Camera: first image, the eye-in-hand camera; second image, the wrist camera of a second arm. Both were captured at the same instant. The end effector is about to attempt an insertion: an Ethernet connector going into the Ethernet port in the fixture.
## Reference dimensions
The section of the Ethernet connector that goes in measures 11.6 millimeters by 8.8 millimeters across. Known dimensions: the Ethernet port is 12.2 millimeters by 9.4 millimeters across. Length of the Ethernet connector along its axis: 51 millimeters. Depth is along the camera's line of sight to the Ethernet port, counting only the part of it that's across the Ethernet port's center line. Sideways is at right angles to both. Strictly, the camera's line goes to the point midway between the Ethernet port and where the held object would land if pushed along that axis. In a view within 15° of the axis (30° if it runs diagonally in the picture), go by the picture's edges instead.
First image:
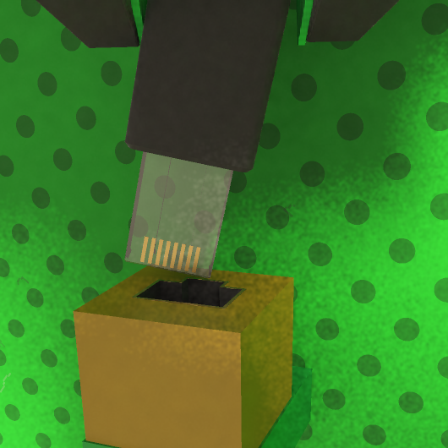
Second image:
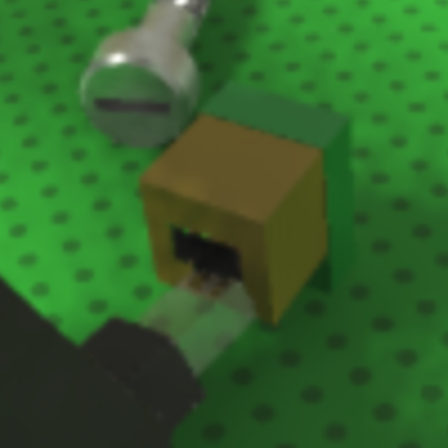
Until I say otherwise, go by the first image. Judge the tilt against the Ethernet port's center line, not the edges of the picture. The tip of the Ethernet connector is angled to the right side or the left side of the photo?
It is angled to the left side.

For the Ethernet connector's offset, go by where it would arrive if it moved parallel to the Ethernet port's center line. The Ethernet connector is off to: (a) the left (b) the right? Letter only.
a

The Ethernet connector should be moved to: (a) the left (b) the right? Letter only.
b

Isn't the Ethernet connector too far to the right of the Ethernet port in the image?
No

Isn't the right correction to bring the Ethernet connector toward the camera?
Yes

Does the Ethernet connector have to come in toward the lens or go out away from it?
in

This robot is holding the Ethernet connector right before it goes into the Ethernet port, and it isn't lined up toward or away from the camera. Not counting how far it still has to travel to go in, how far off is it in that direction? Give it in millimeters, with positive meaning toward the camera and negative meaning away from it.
-5.2 mm
